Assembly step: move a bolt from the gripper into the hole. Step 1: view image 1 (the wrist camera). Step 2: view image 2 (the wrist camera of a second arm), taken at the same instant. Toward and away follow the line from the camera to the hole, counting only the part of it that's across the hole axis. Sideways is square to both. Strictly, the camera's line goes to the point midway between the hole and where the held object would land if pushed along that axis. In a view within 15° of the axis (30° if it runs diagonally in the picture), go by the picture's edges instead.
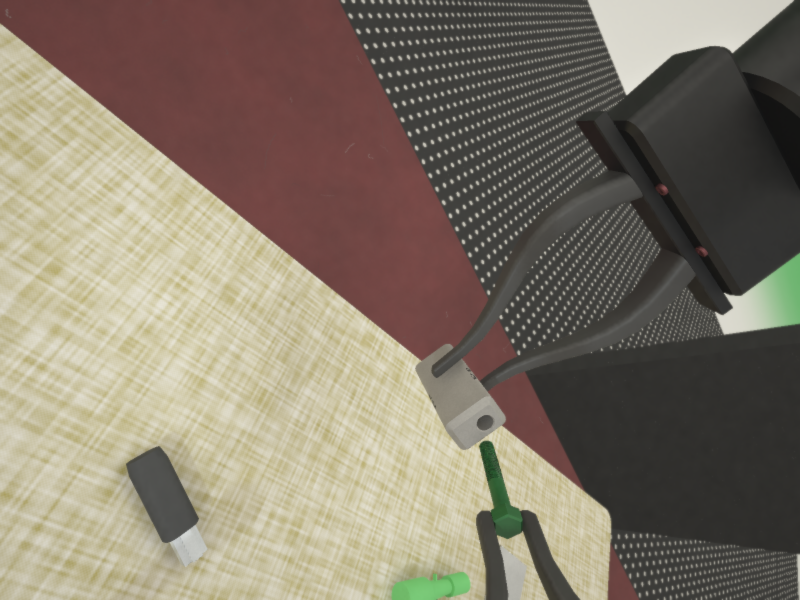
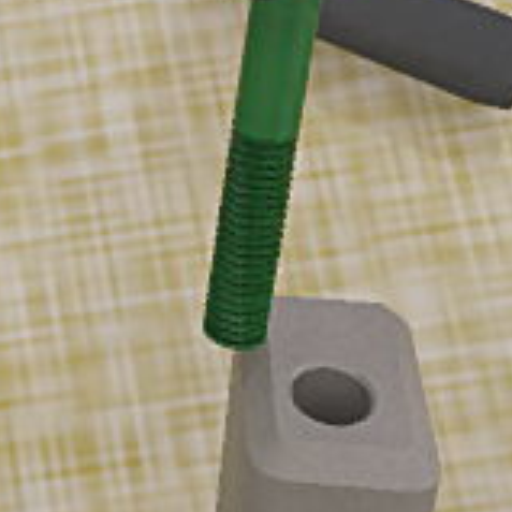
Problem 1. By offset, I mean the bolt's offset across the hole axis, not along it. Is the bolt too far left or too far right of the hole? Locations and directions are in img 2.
left
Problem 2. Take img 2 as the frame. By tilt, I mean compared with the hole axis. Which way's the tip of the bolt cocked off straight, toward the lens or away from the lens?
Toward
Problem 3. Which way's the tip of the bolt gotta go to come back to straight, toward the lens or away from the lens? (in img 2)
Away
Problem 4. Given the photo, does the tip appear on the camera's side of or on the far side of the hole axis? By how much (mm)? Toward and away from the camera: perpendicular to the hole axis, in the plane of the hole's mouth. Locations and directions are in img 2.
Far side, 3.7 mm
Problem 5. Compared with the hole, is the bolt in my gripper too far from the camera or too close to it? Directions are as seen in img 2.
It's too far from the camera.
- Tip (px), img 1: (486, 445)
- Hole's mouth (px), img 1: (485, 423)
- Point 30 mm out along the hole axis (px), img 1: (518, 472)
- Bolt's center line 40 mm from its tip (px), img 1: (507, 527)
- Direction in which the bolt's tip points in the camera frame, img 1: [0.02, -0.35, 0.94]
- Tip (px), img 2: (233, 334)
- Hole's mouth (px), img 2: (331, 392)
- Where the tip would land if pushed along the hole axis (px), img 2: (232, 343)
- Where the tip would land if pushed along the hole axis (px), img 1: (485, 444)
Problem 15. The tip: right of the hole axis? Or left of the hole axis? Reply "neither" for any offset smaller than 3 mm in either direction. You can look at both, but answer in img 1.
Left
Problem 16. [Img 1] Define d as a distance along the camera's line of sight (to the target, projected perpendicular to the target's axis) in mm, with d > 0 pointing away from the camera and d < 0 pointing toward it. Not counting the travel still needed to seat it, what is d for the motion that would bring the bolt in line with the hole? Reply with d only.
-8.6
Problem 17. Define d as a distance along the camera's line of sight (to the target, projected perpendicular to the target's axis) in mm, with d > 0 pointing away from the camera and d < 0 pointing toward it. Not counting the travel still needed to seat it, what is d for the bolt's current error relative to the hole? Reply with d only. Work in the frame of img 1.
8.6
